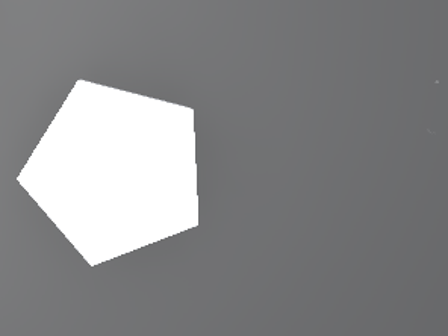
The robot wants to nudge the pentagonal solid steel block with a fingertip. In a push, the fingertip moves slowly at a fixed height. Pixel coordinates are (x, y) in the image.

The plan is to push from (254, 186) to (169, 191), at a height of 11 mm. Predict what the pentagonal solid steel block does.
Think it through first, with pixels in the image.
In the image, it goes mostly left.
The center of mass is at (115, 169).
The push's line passes below the center of mass.
Pushing left, below the center of mass, turns it clockwise.
Answer: It slides, and turns clockwise by about 10° (seen from above).
